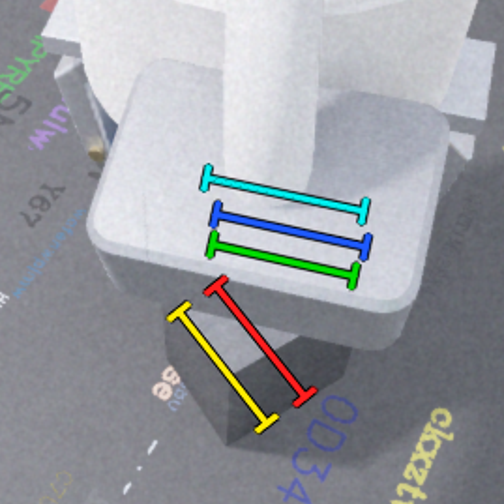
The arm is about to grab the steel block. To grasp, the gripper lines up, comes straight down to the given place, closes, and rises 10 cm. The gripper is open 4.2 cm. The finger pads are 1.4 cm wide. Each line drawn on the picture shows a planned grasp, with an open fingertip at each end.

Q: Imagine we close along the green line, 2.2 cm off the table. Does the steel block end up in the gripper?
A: No
